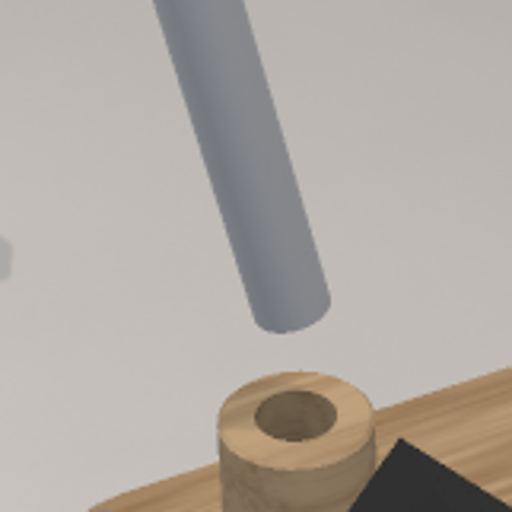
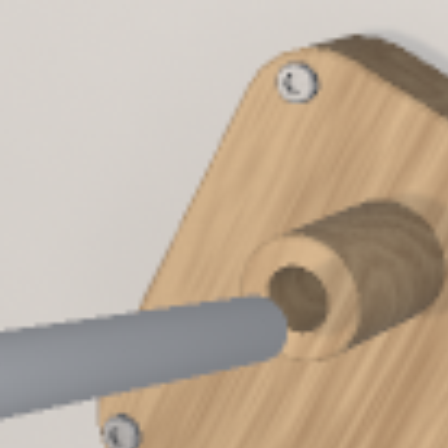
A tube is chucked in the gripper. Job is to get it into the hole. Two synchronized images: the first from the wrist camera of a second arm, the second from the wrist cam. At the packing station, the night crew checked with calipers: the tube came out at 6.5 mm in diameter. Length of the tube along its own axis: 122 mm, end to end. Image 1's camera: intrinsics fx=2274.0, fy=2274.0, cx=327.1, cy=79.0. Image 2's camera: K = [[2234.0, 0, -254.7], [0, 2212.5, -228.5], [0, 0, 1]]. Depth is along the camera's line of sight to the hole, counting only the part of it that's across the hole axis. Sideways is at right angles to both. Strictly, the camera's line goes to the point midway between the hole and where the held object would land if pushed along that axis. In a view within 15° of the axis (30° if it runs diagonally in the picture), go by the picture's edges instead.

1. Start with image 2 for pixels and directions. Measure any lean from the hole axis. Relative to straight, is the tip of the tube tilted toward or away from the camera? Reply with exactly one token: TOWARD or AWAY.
AWAY
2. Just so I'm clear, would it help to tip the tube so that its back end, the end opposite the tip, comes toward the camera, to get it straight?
No
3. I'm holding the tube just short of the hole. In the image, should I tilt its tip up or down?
Up
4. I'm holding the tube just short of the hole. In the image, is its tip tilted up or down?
Down
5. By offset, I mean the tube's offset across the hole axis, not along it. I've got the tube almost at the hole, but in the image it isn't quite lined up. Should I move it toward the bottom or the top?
top
